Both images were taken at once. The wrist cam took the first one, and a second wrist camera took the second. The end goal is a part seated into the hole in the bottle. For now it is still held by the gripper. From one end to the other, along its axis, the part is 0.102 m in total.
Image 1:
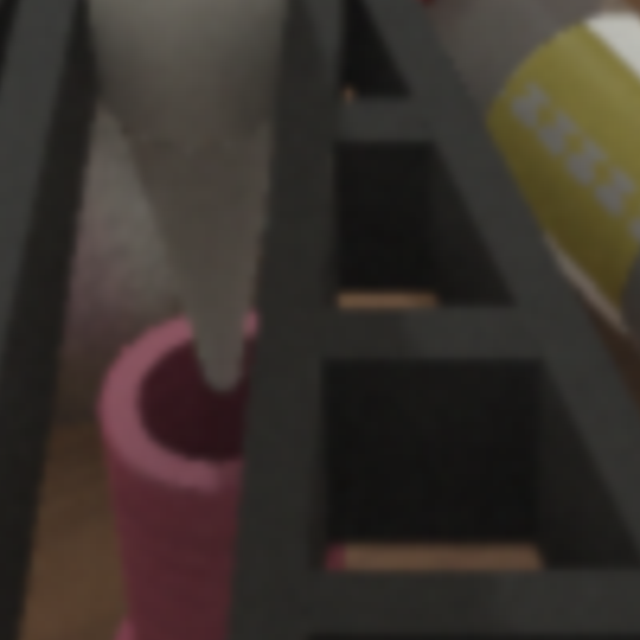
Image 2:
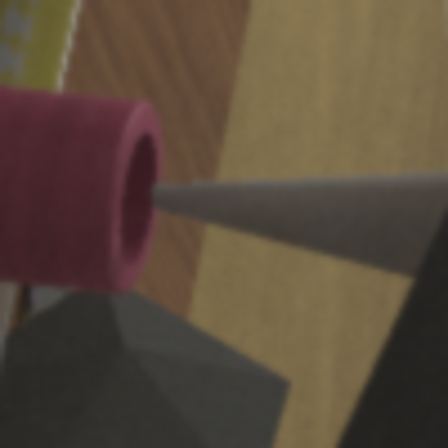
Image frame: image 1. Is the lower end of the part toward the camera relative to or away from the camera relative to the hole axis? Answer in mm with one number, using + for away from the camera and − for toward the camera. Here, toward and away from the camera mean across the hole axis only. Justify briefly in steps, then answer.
Image 1: tip at (222, 377), hole at (218, 396)
Image 2: tip at (154, 196), hole at (139, 198)
Let g be the gap along the axis, d the offset away from image 1's camera, and s the offset to the right in image 1
s ≈ 0.4 mm
In image 1 it looks 1.3 mm out along the axis: 0.65 g + 0.76 d = 1.3
In image 2 it looks 1.3 mm out along the axis: 0.97 g + 0.15 d + 0.18 s = 1.3
Solving: g = 1.2 mm, d = 0.7 mm
So: 0.7
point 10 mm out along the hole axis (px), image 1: (210, 302)
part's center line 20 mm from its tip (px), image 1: (206, 181)
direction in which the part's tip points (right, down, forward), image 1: [0.00, 0.79, 0.61]
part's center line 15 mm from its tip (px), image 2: (323, 215)
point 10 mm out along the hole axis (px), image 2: (252, 210)
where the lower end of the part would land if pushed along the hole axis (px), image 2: (141, 195)
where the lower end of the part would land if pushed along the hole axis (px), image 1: (223, 387)
